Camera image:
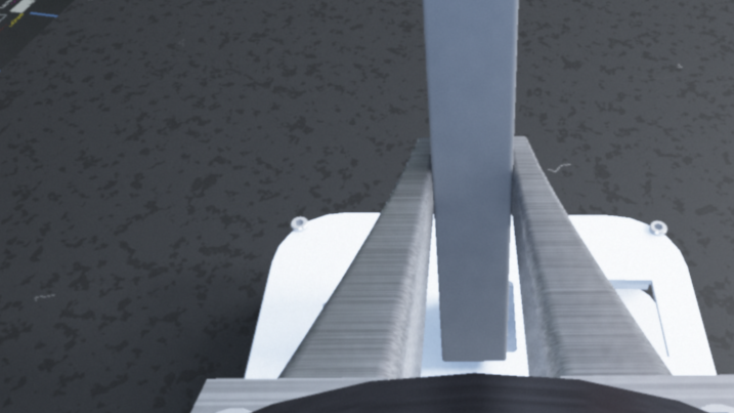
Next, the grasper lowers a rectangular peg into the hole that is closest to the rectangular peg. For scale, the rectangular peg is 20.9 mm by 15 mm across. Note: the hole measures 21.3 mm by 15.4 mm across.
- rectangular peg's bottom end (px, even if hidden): (474, 327)
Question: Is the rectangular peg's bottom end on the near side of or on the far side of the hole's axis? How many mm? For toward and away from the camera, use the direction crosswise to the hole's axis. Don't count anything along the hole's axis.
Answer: near side, 5 mm
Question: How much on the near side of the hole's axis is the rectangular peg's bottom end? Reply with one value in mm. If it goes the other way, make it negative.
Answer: +5
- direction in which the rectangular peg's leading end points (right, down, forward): [0.02, 0.78, 0.63]
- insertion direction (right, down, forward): [-0.02, 0.75, 0.66]
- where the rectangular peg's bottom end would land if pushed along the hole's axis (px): (473, 332)
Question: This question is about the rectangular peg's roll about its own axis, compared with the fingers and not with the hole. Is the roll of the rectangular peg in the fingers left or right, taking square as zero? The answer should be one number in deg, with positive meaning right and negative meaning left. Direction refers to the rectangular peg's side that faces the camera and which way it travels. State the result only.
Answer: 0
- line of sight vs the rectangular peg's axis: 37 degrees
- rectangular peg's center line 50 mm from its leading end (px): (472, 172)
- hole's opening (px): (484, 314)
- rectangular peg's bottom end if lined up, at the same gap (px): (484, 309)
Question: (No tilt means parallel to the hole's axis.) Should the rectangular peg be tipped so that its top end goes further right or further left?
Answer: right
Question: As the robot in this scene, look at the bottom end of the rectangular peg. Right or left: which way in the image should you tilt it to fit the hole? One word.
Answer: left
